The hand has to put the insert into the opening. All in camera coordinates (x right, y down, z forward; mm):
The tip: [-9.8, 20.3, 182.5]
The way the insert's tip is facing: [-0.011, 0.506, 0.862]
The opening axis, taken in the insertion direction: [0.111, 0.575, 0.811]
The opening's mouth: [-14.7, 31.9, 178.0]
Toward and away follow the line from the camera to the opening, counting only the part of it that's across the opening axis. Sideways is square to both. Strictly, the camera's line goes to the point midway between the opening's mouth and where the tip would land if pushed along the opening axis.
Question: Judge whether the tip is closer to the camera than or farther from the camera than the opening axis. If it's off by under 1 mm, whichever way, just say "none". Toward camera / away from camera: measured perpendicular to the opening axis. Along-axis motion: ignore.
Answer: farther

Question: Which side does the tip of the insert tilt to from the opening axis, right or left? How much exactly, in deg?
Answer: 5° left

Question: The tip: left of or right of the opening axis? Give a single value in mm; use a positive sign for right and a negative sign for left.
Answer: 9.0

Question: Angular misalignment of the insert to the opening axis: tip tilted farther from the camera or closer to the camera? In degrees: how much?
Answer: 7° farther
